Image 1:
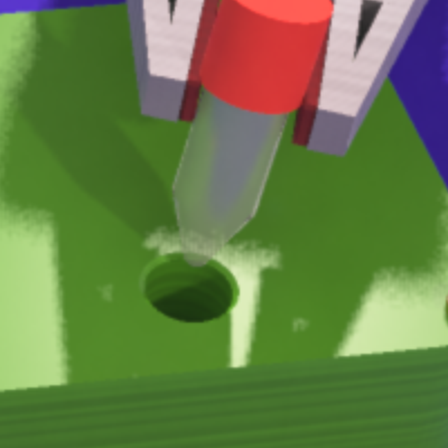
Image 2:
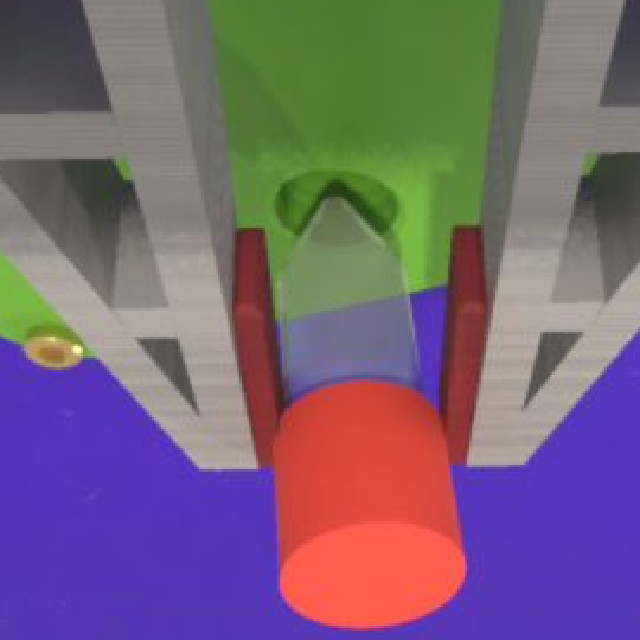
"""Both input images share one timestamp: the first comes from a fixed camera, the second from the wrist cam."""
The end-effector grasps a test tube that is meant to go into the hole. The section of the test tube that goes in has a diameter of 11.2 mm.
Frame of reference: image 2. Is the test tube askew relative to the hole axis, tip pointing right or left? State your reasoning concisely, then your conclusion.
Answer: Tip at (334, 208)
30 mm back along its center line: (360, 462)
If it were straight, that would be at (320, 506)
The difference has a component of 37.3 px right
At about 12.61 px/mm, that's 37.3 / 12.61 = 3.0 mm
Its back end leans asin(3.0 / 30) = 6° that way, so its tip points left
Final answer: left
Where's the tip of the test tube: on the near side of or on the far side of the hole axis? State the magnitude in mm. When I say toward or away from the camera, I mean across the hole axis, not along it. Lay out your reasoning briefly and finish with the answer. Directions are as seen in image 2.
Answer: Image 2: tip at (334, 208), hole at (335, 214)
Image 1: tip at (194, 260), hole at (189, 286)
Let g be the gap along the axis, d the offset away from image 2's camera, and s the offset to the right in image 2
s ≈ -0.1 mm
In image 2 it looks -0.5 mm out along the axis: 0.8 g + 0.6 d = -0.5
In image 1 it looks 3.6 mm out along the axis: 0.71 g - 0.7 d - 0.05 s = 3.6
Solving: g = 1.8 mm, d = -3.3 mm
Final answer: 3.3 mm to the near side
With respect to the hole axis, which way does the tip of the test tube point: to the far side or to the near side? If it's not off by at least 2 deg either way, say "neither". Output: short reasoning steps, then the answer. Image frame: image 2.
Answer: If it were straight, the test tube would be seen about 53° from end-on
It's seen about 40° from end-on
Its back end leans 53 - 40 = 13° to the near side, so its tip points to the far side
Final answer: far side
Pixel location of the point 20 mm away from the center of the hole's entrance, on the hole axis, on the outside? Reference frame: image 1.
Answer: (208, 177)
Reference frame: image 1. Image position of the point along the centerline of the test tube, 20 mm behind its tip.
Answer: (234, 135)
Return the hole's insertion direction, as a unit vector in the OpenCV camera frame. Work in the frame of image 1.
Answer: [0.01, 0.75, 0.66]
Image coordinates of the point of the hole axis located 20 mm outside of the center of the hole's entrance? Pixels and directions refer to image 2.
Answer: (327, 398)
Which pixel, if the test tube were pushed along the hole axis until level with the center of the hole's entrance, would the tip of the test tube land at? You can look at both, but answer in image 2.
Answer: (335, 193)
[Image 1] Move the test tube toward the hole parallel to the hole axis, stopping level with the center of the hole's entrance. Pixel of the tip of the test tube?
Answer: (192, 270)
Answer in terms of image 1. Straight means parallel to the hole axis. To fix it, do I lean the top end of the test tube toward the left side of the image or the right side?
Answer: Left side
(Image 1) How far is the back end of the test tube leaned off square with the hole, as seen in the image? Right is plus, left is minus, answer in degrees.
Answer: 6°
